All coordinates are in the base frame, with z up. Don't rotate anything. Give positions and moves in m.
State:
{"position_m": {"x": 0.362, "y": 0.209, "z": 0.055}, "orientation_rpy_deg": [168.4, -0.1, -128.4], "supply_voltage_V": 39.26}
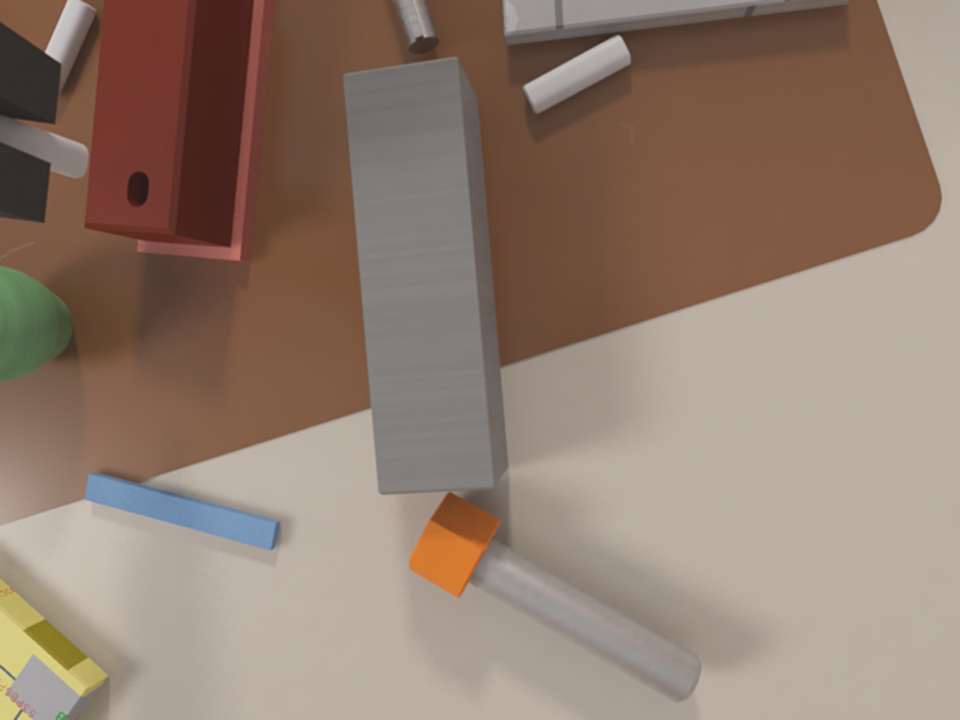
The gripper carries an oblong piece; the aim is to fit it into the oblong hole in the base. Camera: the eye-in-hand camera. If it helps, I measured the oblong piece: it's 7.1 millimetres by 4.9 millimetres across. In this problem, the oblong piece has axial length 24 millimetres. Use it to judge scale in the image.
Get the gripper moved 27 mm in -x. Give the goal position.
{"x": 0.335, "y": 0.209, "z": 0.055}
